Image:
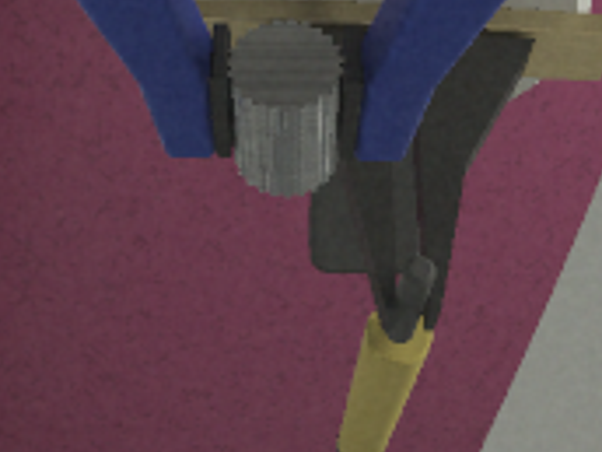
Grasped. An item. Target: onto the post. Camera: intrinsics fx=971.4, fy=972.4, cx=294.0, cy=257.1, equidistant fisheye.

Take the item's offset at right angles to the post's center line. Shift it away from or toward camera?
Toward
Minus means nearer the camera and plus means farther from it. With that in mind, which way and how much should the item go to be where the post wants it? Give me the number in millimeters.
-1.8 mm
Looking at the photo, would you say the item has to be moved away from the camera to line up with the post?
No
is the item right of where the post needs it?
no
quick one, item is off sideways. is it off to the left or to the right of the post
to the left
